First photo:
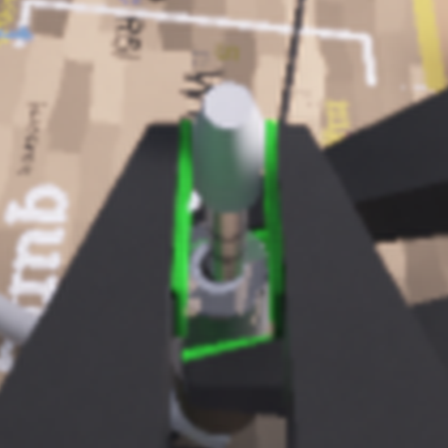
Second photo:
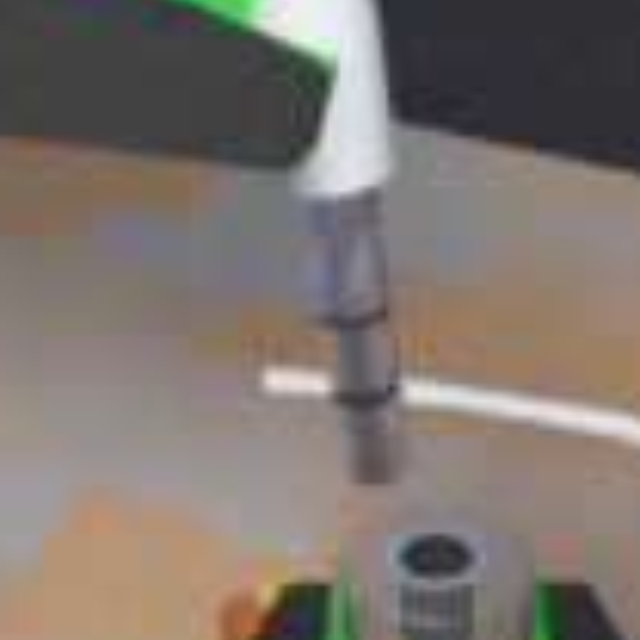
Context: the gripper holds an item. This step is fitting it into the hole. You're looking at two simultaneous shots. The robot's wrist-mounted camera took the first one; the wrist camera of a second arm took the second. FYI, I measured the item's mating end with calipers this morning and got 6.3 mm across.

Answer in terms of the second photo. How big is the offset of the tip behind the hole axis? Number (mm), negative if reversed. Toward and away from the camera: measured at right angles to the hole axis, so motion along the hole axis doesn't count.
-0.1
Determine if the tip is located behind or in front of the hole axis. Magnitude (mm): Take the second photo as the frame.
in front, 0.1 mm
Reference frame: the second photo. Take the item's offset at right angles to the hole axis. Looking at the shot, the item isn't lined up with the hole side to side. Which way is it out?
Left
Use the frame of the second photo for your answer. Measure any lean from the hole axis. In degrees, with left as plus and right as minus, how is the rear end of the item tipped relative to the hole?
+6°
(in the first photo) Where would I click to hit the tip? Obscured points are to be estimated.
[226, 266]
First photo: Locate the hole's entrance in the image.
[218, 266]
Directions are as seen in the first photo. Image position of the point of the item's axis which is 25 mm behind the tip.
[227, 195]
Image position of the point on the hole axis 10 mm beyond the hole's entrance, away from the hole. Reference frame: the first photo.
[218, 234]
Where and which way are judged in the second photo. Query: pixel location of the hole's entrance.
[436, 556]
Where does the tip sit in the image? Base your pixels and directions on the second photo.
[377, 473]
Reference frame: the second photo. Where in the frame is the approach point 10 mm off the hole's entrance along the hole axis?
[436, 465]
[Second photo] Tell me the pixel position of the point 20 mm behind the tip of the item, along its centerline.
[350, 276]
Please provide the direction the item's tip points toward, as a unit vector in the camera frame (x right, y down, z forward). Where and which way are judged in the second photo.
[0.11, 0.92, 0.38]
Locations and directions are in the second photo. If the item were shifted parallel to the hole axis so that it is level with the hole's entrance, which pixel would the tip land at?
[379, 558]
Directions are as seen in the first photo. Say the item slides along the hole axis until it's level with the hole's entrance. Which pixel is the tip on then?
[226, 294]
